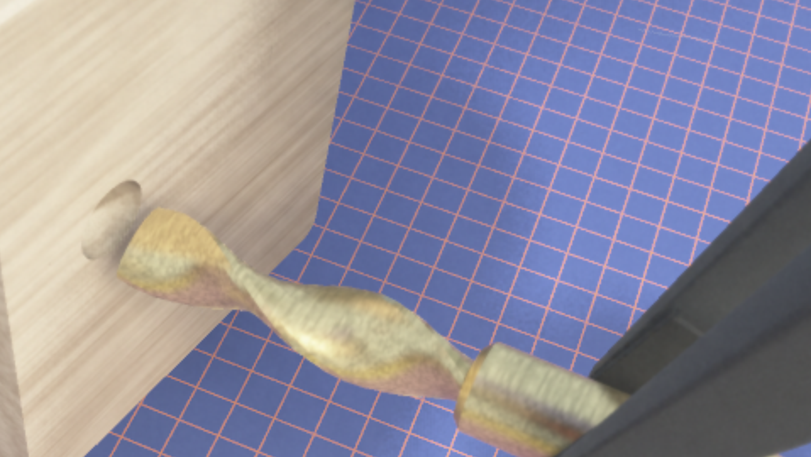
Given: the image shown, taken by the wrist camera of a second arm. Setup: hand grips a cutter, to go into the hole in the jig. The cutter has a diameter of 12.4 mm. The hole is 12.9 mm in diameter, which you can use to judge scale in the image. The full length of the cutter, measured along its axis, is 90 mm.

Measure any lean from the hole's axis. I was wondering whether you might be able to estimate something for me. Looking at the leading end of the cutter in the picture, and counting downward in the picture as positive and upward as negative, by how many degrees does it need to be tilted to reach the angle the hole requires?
-9.6°

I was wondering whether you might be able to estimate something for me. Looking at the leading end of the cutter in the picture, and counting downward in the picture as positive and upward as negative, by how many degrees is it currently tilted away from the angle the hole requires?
+9.6°

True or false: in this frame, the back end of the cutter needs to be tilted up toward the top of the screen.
False
